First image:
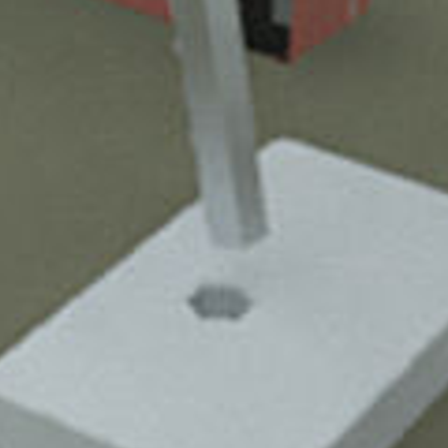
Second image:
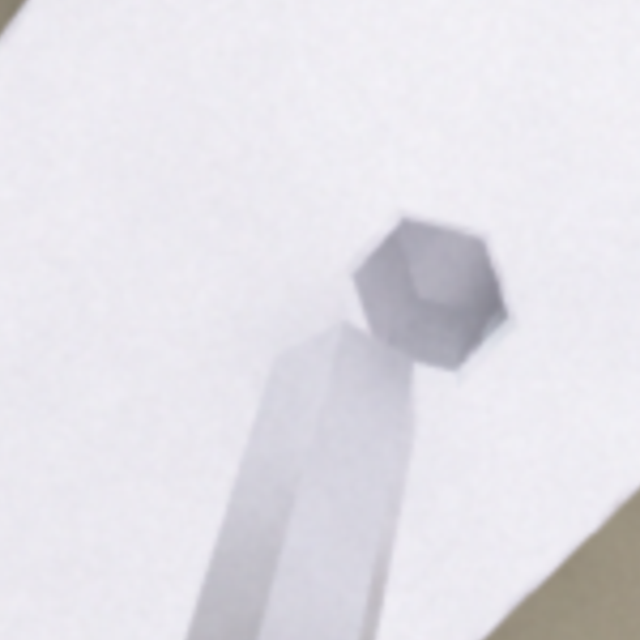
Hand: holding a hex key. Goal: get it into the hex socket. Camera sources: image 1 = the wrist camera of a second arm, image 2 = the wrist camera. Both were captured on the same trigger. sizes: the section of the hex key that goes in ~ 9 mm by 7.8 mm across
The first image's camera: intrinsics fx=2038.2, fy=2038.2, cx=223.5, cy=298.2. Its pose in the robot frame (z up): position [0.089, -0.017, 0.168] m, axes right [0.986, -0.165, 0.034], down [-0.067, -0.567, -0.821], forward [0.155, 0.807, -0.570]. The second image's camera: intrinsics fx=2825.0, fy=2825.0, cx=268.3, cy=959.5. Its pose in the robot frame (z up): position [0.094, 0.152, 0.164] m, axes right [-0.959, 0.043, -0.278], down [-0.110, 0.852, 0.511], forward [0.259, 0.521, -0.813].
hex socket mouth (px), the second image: (427, 299)
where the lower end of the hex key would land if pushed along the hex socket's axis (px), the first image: (236, 286)
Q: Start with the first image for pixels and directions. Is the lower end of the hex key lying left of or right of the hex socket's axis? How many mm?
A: 2 mm right
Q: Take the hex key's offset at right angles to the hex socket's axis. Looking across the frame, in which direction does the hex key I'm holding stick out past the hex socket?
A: To the right.
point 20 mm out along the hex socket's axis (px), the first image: (225, 171)
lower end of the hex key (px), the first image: (238, 234)
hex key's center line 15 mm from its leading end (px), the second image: (317, 504)
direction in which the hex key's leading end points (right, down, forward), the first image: [0.13, 0.81, 0.57]
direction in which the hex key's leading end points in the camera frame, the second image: [0.12, -0.54, 0.83]
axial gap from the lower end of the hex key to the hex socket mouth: 8 mm
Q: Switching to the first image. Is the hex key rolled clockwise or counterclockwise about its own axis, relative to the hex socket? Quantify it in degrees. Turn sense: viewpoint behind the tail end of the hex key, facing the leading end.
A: 19.6 deg clockwise
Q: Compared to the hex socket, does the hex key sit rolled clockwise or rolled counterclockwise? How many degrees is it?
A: 19.6 deg clockwise
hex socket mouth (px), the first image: (220, 299)
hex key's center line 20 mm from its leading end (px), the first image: (218, 104)
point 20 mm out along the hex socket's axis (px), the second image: (335, 425)
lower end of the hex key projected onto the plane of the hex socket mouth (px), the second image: (382, 343)
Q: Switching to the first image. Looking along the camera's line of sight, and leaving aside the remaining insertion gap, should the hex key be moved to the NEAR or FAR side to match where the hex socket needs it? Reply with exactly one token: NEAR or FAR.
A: NEAR
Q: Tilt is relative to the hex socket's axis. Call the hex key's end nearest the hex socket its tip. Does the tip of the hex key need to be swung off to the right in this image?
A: No.
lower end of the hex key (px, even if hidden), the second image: (345, 393)
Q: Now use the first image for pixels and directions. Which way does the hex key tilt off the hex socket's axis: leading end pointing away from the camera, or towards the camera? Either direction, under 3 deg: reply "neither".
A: neither
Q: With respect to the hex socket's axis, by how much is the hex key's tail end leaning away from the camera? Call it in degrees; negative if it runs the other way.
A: -0.5
